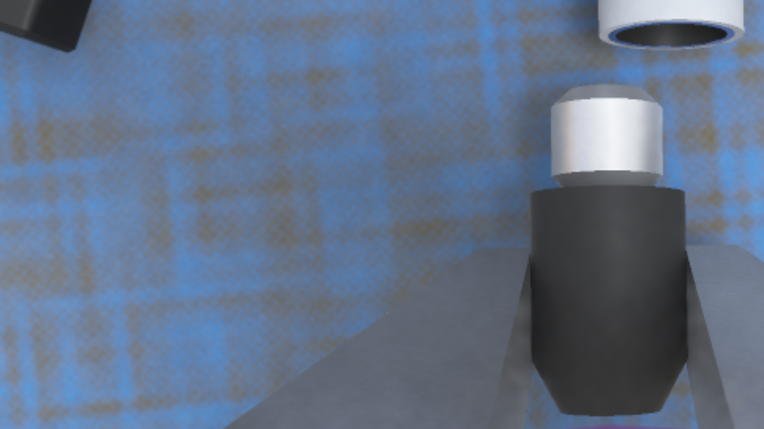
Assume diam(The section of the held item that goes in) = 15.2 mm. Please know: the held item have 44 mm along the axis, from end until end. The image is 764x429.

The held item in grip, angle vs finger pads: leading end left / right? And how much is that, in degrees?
0.0 deg

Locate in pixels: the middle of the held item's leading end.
(606, 92)

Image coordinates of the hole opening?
(671, 35)

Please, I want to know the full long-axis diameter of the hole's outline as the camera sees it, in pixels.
112

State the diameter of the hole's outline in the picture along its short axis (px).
23

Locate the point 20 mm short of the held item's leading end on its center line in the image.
(608, 237)

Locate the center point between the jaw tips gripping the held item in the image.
(609, 297)

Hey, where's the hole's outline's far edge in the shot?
(669, 46)

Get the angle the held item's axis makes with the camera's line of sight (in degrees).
78.9

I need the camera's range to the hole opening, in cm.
15.3 cm

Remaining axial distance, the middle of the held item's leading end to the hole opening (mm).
7.8 mm

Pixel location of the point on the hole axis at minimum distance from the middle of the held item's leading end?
(672, 92)

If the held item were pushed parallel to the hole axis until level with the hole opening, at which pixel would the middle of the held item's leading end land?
(605, 35)

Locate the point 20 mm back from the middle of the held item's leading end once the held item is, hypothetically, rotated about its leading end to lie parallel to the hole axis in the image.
(608, 237)
